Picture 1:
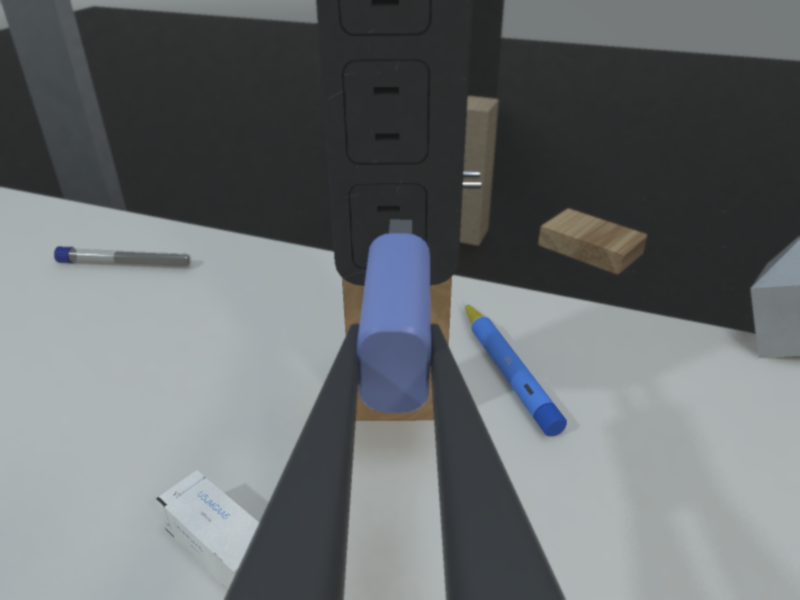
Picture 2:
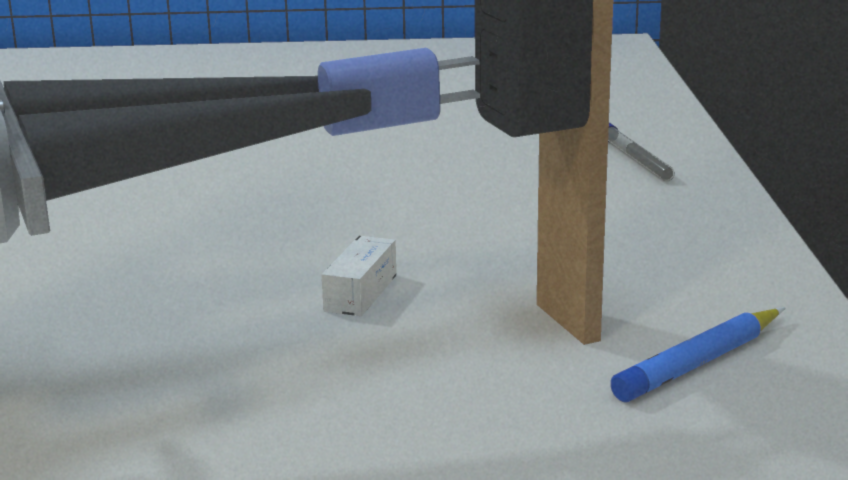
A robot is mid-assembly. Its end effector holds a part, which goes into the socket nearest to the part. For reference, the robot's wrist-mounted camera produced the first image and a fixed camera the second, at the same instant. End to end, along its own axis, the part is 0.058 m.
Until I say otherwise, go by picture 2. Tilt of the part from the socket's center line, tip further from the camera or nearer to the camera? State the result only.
Nearer
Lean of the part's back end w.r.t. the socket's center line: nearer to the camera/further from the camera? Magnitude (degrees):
Further, 2 degrees
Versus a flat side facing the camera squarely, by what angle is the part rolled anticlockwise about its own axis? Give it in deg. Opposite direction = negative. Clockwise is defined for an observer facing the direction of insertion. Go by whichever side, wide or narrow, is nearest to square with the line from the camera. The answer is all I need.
-18
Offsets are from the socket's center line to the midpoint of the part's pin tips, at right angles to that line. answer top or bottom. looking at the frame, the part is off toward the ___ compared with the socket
bottom
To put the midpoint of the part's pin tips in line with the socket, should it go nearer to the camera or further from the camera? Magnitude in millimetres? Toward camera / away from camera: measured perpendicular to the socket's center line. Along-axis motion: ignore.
Further, 3.6 mm
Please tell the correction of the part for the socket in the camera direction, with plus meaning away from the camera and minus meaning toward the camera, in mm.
+3.6 mm
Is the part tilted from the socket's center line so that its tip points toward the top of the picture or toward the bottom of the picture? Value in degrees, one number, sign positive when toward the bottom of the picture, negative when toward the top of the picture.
-1
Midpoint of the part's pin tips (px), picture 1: [401, 240]
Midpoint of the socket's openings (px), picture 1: [388, 228]
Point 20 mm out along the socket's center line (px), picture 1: [388, 261]
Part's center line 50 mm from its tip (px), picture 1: [394, 350]
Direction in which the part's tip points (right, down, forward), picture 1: [0.04, -0.59, 0.80]
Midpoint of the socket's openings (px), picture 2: [493, 72]
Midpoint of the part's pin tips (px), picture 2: [477, 76]
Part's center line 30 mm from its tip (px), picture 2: [400, 88]
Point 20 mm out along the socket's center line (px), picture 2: [443, 78]
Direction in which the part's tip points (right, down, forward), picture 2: [0.94, -0.18, 0.31]
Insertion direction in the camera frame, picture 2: [0.92, -0.16, 0.35]
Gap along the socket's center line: 8.3 mm
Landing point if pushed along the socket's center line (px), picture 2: [497, 74]
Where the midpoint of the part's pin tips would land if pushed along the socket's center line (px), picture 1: [400, 227]
